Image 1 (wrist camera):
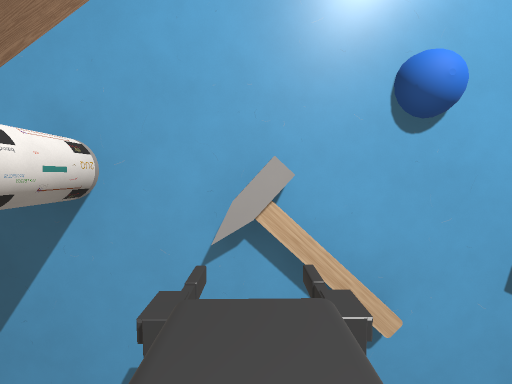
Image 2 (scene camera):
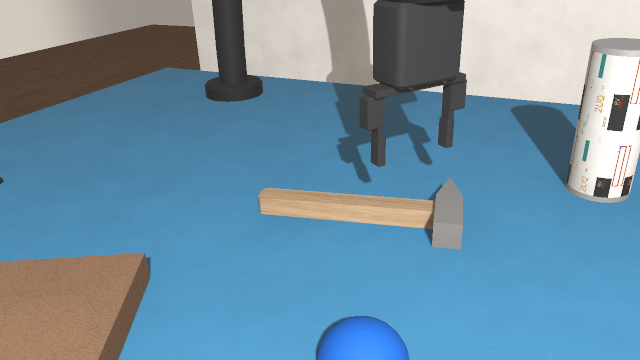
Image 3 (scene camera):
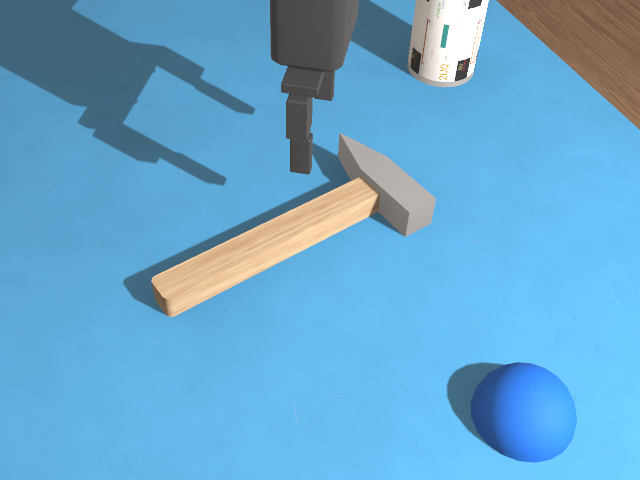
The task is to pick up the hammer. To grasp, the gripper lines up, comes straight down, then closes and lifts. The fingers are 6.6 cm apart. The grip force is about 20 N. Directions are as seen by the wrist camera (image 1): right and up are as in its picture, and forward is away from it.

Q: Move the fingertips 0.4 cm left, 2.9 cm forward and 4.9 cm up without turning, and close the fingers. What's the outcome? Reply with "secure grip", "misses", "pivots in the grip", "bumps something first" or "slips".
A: secure grip
